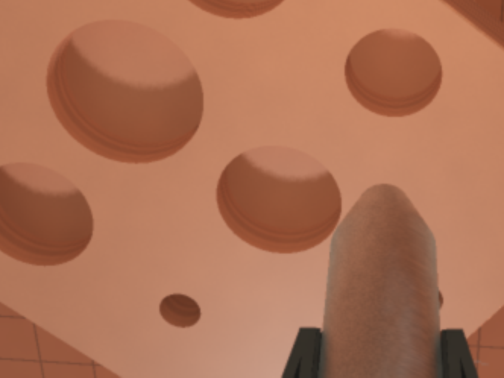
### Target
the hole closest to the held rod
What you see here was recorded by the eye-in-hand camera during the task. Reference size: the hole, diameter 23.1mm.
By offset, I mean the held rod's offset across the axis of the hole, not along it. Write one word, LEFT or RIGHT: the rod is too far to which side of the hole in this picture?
RIGHT
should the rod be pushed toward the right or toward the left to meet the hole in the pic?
toward the left
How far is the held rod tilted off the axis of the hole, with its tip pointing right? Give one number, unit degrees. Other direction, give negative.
-4
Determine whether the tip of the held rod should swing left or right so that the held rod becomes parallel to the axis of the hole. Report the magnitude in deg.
4° right
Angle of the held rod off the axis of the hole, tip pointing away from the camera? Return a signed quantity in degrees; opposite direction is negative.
-9
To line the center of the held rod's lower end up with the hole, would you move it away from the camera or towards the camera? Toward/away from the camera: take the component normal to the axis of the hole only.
towards
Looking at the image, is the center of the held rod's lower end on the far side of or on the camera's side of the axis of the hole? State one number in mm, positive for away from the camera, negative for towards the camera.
5.0
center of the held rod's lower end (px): x=384, y=202
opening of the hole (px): x=393, y=73
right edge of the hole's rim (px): x=441, y=79
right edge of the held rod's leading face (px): x=408, y=204
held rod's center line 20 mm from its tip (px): x=382, y=288
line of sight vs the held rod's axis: 44°
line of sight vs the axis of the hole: 26°
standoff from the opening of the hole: 44.9 mm
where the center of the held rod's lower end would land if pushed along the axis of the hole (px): x=397, y=93
